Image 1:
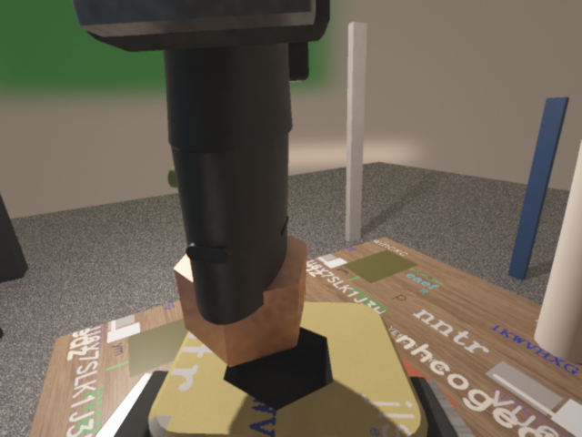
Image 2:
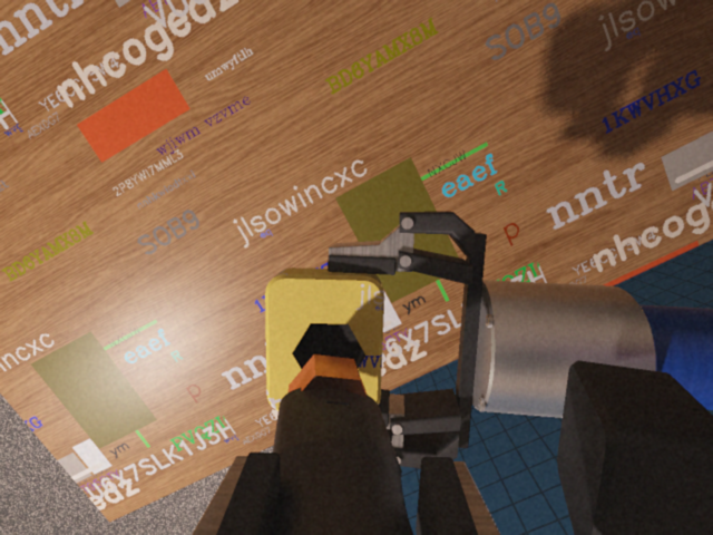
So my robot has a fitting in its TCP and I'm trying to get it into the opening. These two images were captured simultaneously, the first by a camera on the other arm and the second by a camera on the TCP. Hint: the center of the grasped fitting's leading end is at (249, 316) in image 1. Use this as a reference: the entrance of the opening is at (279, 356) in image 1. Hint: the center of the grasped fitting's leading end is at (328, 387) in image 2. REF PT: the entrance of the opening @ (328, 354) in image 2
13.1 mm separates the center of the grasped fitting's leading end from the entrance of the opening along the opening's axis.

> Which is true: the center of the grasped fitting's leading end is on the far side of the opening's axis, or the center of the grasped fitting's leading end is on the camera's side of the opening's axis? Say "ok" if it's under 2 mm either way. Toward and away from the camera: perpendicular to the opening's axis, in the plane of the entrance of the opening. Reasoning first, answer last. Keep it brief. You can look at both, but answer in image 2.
Image 2: tip at (328, 387), opening at (328, 354)
Image 1: tip at (249, 316), opening at (279, 356)
Let g be the gap along the axis, d the offset away from image 2's camera, and s the offset to the right in image 2
s ≈ 2.0 mm
In image 2 it looks 11.9 mm out along the axis: 0.4 g + 0.92 d - 0.01 s = 11.9
In image 1 it looks 9.0 mm out along the axis: 0.72 g + 0.13 d - 0.68 s = 9.0
Solving: g = 13.1 mm, d = 7.3 mm
Answer: far side
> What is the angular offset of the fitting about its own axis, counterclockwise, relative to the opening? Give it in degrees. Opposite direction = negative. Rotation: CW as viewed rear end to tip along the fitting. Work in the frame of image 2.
-9
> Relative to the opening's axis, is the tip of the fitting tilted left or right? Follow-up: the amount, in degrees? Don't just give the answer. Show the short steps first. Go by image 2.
Tip at (328, 387)
50 mm back along its center line: (339, 486)
If it were straight, that would be at (312, 486)
The difference has a component of 26.8 px right
At about 4.06 px/mm, that's 26.8 / 4.06 = 6.6 mm
Its rear end leans asin(6.6 / 50) = 8° that way, so its tip points left
Answer: 8 deg left
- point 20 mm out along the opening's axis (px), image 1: (280, 291)
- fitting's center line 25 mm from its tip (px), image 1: (244, 227)
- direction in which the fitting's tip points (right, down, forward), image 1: [-0.02, 0.89, 0.45]
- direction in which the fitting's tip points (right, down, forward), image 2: [-0.13, -0.17, 0.98]
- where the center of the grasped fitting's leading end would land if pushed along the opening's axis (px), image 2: (330, 371)
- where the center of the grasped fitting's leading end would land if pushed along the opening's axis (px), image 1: (250, 358)
